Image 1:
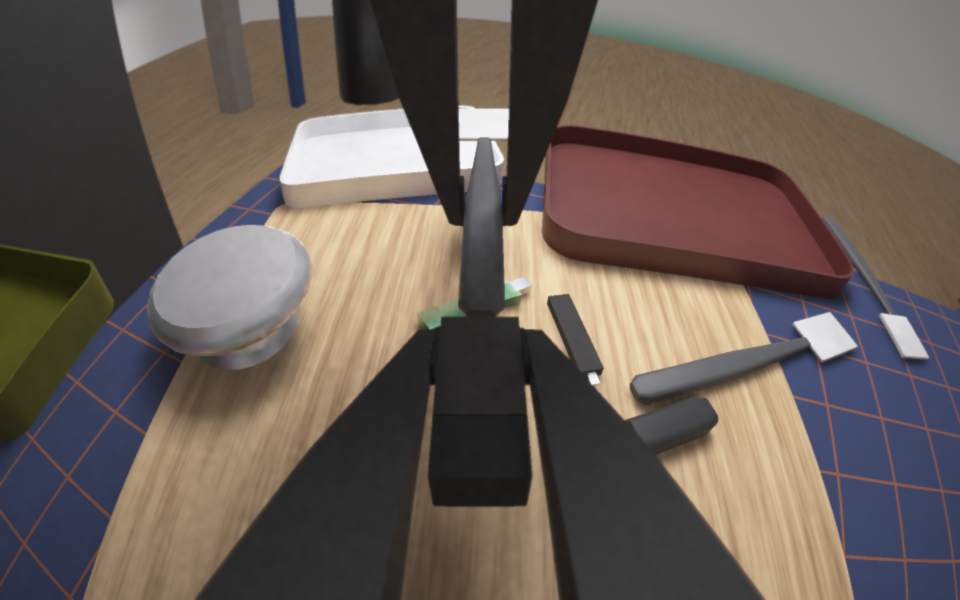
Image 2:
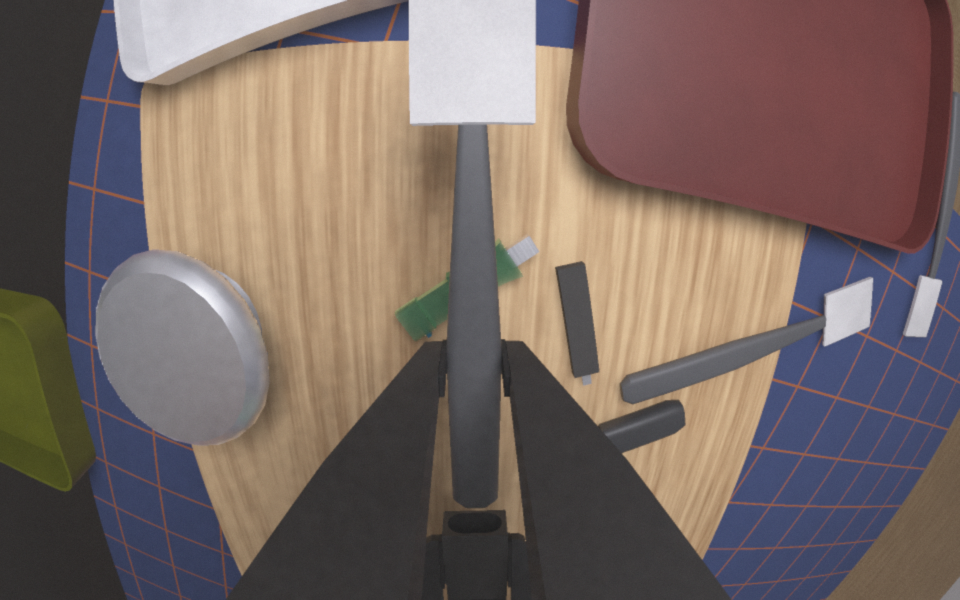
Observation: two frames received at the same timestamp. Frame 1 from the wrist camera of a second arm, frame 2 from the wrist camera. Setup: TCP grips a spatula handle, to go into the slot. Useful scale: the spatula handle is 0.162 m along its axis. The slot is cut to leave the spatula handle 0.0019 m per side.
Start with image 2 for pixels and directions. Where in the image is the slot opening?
[474, 522]

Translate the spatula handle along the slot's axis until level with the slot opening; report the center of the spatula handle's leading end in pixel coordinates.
[476, 522]

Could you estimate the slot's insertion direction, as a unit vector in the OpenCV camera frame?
[0.02, 0.97, 0.25]

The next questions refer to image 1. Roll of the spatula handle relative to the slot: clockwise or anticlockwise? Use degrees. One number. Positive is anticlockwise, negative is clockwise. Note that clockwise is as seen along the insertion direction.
0

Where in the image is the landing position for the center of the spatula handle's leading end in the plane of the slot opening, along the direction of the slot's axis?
[481, 334]

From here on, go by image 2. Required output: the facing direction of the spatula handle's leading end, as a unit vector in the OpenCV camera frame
[0.00, 0.93, 0.37]

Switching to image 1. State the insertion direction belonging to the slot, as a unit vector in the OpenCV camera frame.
[0.00, 0.64, -0.77]

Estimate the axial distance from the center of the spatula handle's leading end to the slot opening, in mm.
9.0 mm

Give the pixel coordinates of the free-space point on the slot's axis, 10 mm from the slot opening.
[479, 312]

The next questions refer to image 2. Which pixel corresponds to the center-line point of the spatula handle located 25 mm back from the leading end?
[474, 450]

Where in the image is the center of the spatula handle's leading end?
[475, 503]

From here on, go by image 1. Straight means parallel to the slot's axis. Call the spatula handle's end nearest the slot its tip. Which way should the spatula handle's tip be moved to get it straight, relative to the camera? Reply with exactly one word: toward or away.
toward

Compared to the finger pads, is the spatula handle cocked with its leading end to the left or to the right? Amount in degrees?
0°

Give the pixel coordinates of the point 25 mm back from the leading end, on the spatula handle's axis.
[482, 262]

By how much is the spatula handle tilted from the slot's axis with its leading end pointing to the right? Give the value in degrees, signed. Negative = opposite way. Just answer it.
-1

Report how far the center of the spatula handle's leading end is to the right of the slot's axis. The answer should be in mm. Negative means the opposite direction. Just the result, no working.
+0.5

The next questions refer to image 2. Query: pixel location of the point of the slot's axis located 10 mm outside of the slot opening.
[474, 502]

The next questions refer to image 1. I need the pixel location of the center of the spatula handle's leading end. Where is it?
[481, 314]

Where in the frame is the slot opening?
[479, 333]
